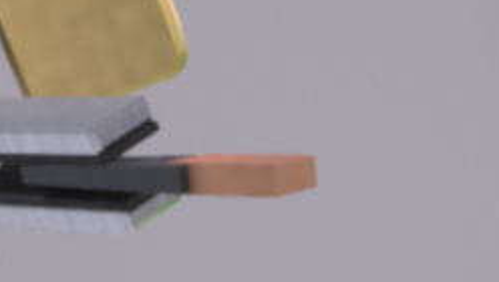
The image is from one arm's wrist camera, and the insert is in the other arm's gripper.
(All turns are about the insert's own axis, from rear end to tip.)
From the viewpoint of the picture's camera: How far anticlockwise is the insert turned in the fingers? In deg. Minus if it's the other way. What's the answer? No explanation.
-18
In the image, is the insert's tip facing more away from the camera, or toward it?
toward
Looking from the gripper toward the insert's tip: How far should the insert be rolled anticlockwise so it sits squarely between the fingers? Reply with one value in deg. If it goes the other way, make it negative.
-18
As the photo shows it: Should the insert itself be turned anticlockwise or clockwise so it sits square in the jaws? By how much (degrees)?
anticlockwise, 18 degrees
